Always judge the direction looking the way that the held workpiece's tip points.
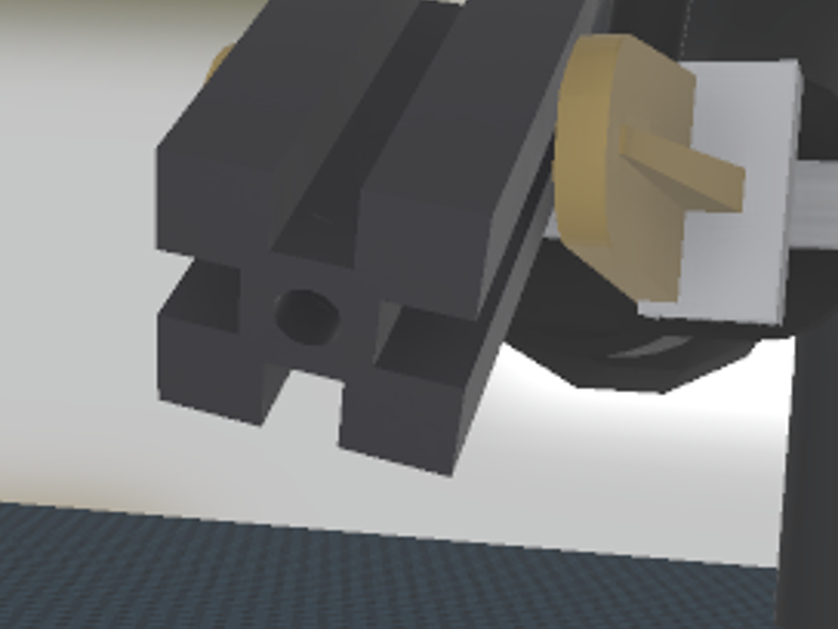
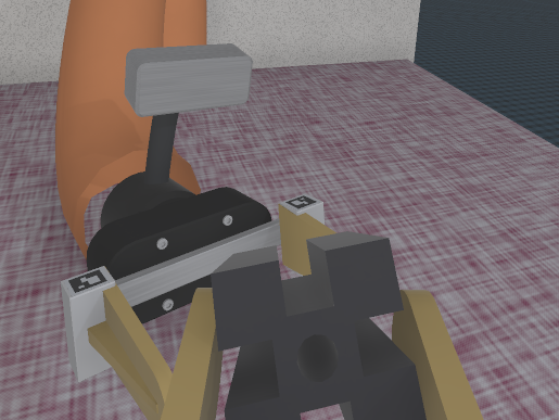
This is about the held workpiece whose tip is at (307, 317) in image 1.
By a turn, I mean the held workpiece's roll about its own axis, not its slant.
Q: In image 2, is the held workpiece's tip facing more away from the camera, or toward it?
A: Away
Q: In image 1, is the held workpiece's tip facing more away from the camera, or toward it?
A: Toward
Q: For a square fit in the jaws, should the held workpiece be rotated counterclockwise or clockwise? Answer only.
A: Clockwise
